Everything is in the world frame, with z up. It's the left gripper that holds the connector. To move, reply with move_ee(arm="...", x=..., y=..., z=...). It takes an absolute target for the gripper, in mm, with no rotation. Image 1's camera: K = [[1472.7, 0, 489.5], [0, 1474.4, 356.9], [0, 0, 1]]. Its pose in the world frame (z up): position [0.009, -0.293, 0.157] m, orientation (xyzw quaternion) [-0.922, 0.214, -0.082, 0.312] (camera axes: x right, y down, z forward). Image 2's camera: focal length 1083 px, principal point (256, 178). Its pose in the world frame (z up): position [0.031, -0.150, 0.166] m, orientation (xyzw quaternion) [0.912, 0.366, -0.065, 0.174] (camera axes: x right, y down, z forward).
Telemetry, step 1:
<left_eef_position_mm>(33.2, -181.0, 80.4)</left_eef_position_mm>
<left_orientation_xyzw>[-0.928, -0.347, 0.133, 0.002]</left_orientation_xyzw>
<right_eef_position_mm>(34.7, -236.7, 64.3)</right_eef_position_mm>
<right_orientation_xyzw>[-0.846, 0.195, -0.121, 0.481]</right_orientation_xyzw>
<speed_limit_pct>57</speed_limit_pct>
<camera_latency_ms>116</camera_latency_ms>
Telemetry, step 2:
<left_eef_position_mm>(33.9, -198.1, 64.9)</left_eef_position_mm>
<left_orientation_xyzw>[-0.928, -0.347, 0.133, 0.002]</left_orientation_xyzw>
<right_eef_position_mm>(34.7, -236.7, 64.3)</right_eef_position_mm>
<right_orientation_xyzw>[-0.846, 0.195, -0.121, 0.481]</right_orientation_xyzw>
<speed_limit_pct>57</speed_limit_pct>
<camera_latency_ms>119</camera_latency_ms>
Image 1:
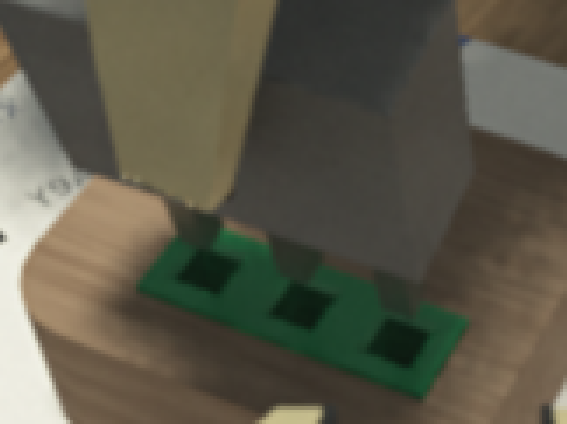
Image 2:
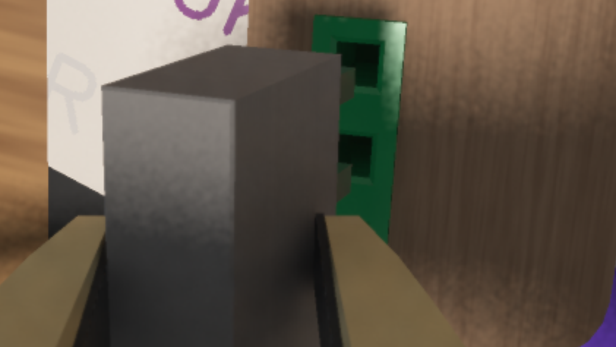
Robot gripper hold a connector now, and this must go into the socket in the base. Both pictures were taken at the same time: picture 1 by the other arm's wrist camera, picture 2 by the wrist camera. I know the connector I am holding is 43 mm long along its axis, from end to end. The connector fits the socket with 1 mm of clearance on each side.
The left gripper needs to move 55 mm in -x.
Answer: move_ee(arm="left", x=-21.1, y=-198.1, z=64.9)
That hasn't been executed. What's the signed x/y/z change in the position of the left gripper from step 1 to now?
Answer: (0.7, -17.1, -15.5)
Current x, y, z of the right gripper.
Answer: (34.7, -236.7, 64.3)
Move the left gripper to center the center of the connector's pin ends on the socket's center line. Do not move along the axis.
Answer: move_ee(arm="left", x=33.6, y=-197.3, z=64.9)
